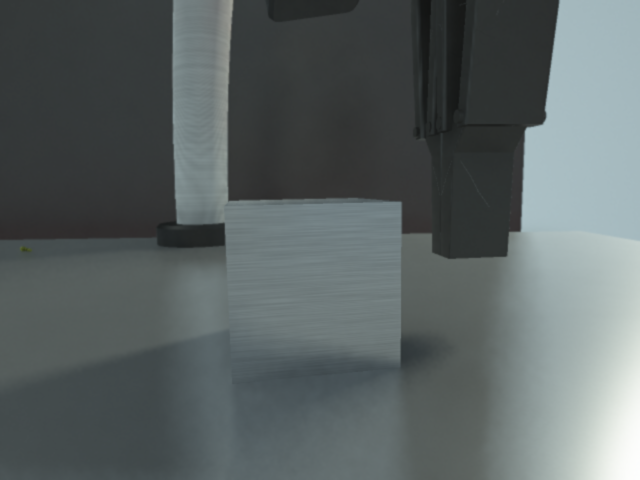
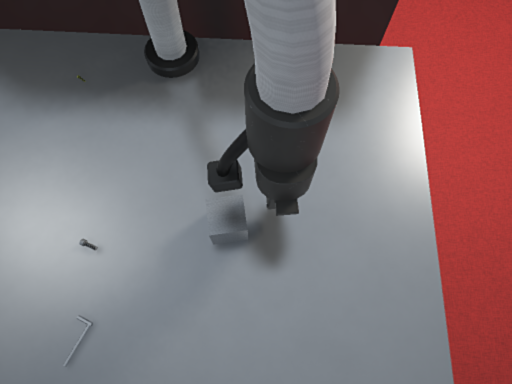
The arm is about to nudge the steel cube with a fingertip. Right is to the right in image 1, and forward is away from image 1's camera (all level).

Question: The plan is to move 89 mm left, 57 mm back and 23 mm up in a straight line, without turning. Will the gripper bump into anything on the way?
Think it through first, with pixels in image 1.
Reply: Path of the gripper's tip: (468, 254) to (198, 208)
Height above the table: 26 mm to 49 mm
After 34 mm, a finger hits the steel cube at (380, 200).
Answer: Yes
